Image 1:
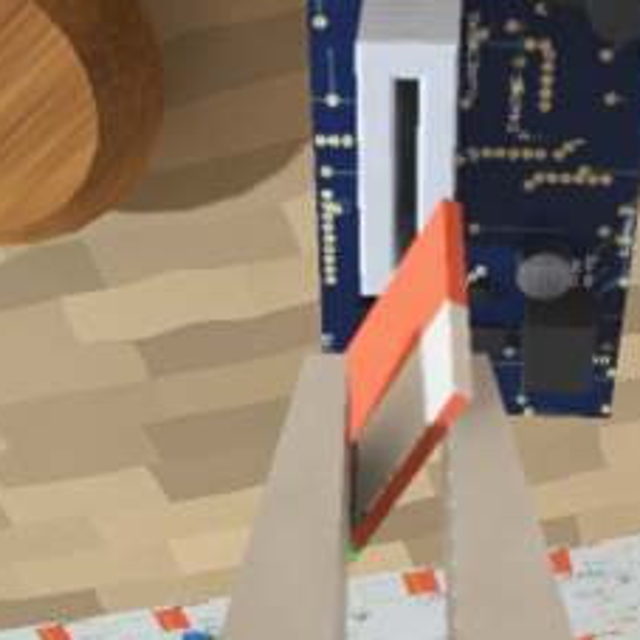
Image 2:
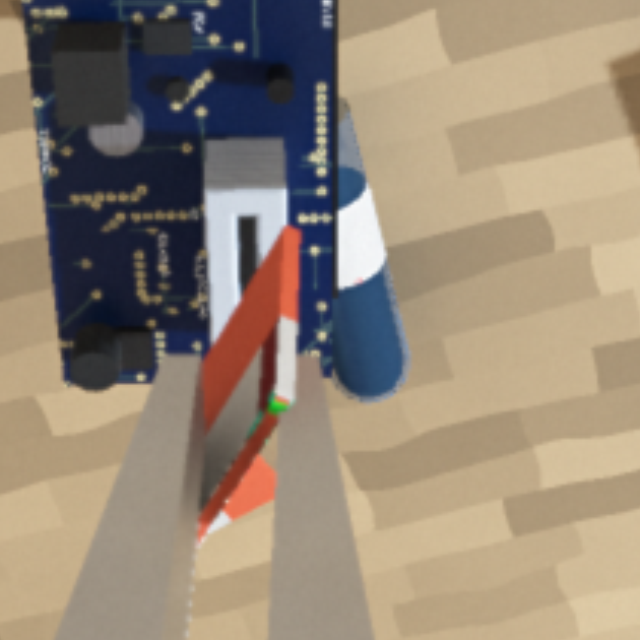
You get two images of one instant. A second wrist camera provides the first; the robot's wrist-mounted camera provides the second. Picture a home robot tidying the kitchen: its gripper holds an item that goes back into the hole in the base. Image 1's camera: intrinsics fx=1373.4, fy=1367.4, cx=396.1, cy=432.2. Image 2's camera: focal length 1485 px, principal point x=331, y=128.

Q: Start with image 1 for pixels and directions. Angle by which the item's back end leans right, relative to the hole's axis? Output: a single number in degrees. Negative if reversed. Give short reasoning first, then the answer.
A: Leading end at x=399, y=283
30 mm back along its center line: x=399, y=467
If it were straight, that would be at x=382, y=470
The difference has a component of 16.7 px right
At about 10.73 px/mm, that's 16.7 / 10.73 = 1.6 mm
Its back end leans asin(1.6 / 30) = 3° that way, so its leading end points left
Final answer: 3

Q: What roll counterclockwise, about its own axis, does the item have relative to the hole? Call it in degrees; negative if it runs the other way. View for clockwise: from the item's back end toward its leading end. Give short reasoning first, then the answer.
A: Across its leading end, its midline runs from x=390, y=279 to x=407, y=286
Matched to the hole, that would run from x=389, y=283 to x=408, y=283
So it's rolled about 27° clockwise
Final answer: -27

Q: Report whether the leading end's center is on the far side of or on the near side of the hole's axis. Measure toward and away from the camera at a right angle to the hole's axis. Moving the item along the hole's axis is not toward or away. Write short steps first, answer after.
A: Image 1: leading end at x=399, y=283, hole at x=406, y=180
Image 2: leading end at x=249, y=297, hole at x=248, y=294
Let g be the gap along the axis, d the offset away from image 1's camera, and s the offset to the right in image 1
s ≈ 0.2 mm
In image 1 it looks 11.1 mm out along the axis: 0.52 g + 0.85 d = 11.1
In image 2 it looks 0.4 mm out along the axis: 0.58 g - 0.82 d - 0.04 s = 0.4
Solving: g = 10.3 mm, d = 6.8 mm
Final answer: Far side

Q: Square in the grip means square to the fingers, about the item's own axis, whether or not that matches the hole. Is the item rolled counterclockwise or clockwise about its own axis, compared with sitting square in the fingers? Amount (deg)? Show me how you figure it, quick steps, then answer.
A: Across its leading end, its midline runs from x=390, y=279 to x=407, y=286
Square in the fingers, that would run from x=389, y=283 to x=408, y=283
So it's rolled about 27° clockwise
Final answer: Clockwise, 27°
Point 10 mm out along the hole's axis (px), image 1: x=402, y=230
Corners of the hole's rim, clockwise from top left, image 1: x=394, y=80, x=419, y=81, x=417, y=271, x=395, y=270
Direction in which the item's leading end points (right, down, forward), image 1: [0.00, -0.66, 0.75]
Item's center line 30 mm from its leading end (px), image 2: x=236, y=461
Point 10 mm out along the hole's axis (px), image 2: x=248, y=339
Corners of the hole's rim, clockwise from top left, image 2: x=235, y=217, x=255, y=217, x=260, y=367, x=241, y=368
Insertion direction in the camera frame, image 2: [-0.05, -0.48, 0.88]
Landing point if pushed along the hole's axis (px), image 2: x=249, y=252
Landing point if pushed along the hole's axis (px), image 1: x=403, y=231
